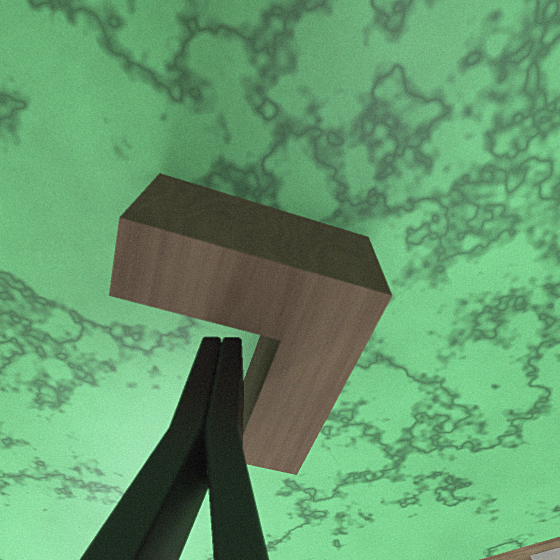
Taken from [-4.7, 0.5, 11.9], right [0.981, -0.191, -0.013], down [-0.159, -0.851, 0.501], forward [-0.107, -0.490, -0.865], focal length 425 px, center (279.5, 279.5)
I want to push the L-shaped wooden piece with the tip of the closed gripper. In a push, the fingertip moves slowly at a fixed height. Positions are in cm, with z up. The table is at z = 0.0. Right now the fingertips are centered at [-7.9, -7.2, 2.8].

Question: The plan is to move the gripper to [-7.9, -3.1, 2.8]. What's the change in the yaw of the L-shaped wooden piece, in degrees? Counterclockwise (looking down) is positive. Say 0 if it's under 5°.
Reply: -27

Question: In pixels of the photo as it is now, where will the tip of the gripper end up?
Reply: [181, 239]

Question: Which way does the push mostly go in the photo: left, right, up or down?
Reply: up

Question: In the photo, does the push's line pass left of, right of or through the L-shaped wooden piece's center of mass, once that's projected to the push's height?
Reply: Left of it

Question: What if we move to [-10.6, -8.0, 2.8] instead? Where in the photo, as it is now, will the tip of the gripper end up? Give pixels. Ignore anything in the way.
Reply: [144, 400]

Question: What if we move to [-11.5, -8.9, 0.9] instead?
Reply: [144, 382]

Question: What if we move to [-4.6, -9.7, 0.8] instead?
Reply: [342, 369]

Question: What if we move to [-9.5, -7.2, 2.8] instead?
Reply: [170, 375]

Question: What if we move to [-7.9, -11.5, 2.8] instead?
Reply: [257, 465]

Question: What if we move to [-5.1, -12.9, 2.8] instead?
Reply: [348, 482]
